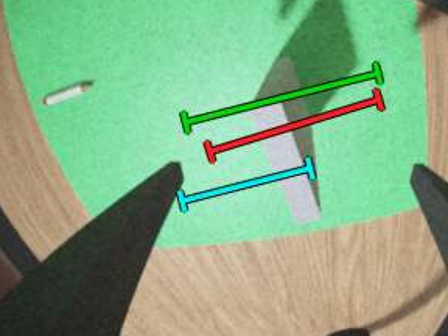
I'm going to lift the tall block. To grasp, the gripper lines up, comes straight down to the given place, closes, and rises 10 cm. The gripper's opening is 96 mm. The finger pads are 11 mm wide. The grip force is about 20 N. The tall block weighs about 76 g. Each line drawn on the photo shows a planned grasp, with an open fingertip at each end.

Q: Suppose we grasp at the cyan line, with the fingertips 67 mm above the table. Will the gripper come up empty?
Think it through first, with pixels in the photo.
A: Open fingertips: (182, 200) and (310, 168)
Way in: a finger hits the tall block at (310, 212).
Answer: Yes.
